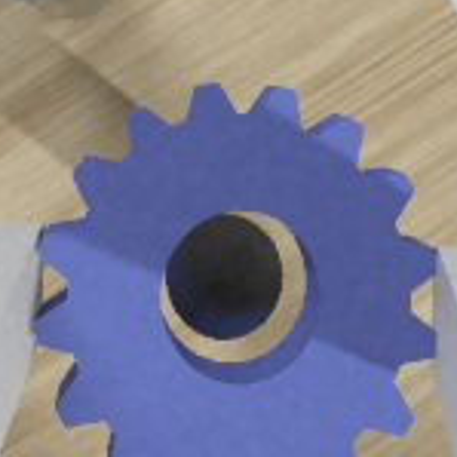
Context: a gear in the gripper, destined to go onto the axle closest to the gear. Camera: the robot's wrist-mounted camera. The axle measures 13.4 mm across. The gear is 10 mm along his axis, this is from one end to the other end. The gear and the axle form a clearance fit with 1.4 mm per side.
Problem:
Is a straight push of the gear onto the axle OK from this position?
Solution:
No. Swing the gear's rear end 4 deg left, pivoting on its leading end. Then guide it straight on.
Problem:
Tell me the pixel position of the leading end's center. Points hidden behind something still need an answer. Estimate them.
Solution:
[231, 280]
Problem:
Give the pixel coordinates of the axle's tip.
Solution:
[224, 276]
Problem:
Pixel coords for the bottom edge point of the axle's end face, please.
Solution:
[224, 340]
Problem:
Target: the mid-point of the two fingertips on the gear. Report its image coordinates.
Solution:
[236, 289]
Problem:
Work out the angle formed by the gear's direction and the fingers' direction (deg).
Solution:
16 deg
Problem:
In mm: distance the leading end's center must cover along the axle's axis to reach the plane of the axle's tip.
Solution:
Hard to tell when looking along the axis: about 0 to 17 mm. A look from the side would settle it.
